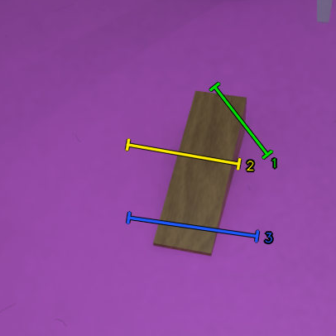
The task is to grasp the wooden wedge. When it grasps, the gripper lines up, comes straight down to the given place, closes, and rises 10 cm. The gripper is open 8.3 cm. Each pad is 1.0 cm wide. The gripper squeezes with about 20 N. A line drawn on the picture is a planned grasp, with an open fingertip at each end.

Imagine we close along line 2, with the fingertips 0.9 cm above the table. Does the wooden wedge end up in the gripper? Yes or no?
Yes
